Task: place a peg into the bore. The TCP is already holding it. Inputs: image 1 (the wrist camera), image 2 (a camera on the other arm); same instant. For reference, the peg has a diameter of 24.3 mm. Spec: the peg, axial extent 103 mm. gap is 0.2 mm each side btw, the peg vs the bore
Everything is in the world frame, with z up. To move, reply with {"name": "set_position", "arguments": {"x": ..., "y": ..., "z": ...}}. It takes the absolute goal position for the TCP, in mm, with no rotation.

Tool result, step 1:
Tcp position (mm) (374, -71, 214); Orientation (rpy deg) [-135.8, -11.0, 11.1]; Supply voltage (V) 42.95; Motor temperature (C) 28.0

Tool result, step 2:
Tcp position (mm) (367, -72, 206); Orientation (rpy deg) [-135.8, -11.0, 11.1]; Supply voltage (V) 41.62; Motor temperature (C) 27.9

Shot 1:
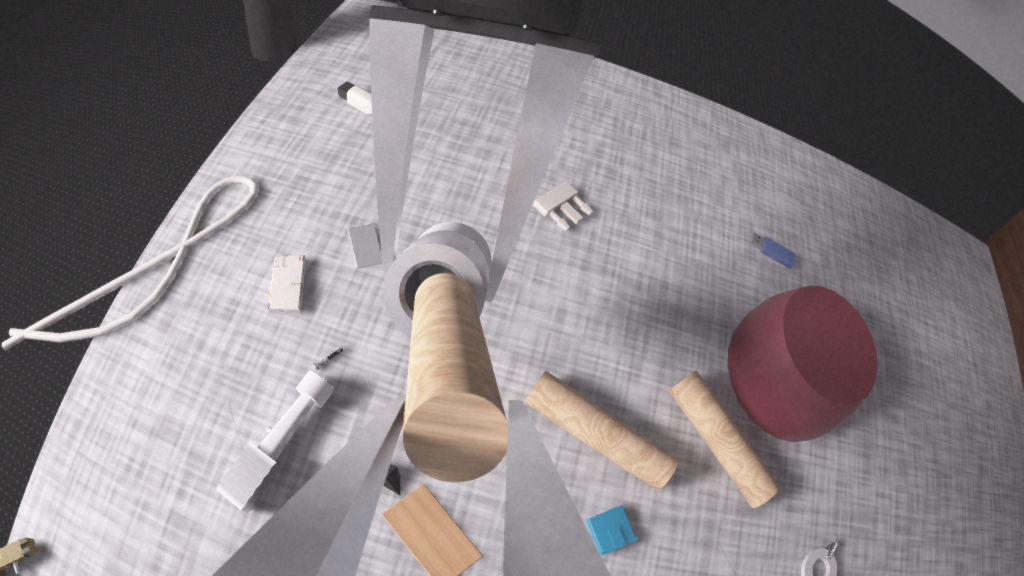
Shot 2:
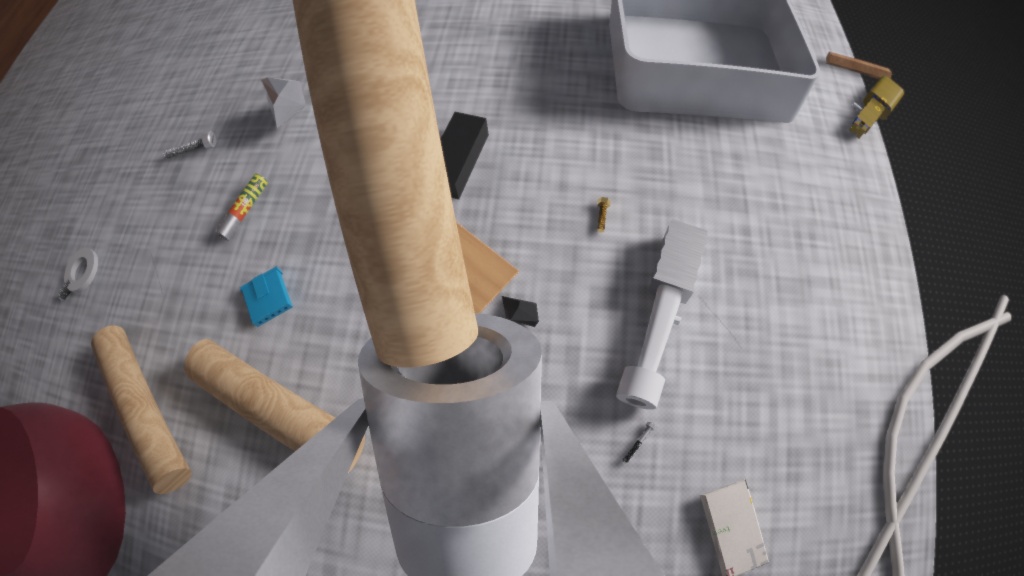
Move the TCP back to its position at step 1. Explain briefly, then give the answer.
Now at (367, -72, 206)
Move by (7, 1, 8)
x: 367 + 7 = 374
y: -72 + 1 = -71
z: 206 + 8 = 214
Final answer: {"name": "set_position", "arguments": {"x": 374, "y": -71, "z": 214}}
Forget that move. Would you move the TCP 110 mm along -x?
{"name": "set_position", "arguments": {"x": 257, "y": -72, "z": 206}}
